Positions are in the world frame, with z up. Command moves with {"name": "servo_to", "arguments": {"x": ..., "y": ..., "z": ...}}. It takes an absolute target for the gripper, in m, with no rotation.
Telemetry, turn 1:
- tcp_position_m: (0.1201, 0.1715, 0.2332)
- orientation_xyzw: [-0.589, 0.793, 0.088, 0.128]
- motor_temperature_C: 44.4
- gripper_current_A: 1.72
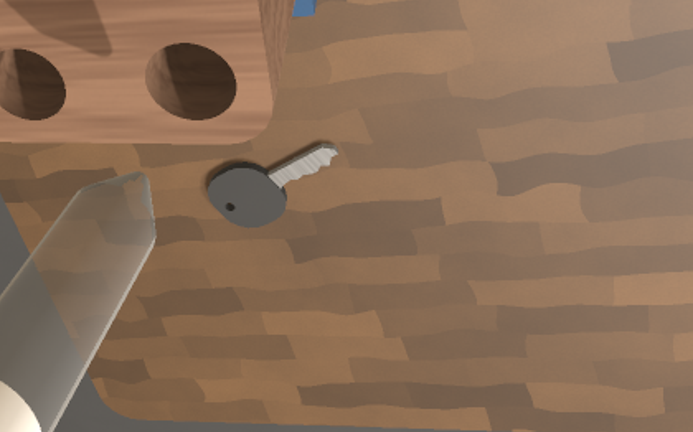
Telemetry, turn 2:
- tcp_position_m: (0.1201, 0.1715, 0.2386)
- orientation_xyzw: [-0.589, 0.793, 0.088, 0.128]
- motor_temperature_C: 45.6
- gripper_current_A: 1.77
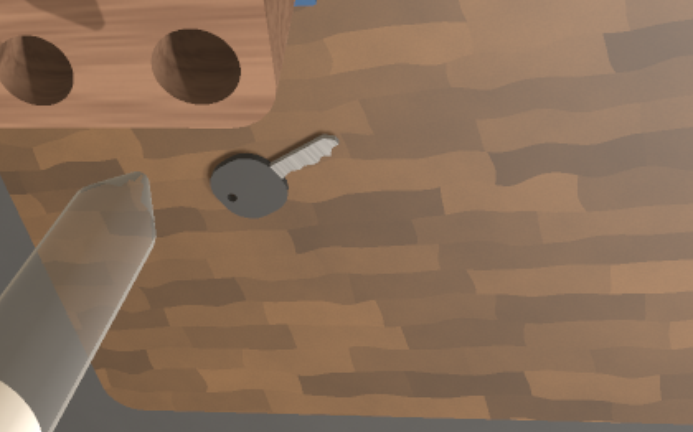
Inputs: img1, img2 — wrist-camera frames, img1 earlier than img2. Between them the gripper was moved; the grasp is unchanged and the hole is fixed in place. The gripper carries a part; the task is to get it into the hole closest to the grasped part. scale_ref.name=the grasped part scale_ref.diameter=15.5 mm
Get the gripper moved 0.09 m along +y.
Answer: {"name": "servo_to", "arguments": {"x": 0.1201, "y": 0.2615, "z": 0.2386}}

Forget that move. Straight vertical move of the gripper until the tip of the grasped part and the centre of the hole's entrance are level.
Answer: {"name": "servo_to", "arguments": {"x": 0.1201, "y": 0.1715, "z": 0.2095}}

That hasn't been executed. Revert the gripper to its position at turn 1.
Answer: {"name": "servo_to", "arguments": {"x": 0.1201, "y": 0.1715, "z": 0.2332}}

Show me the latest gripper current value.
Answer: 1.77 A
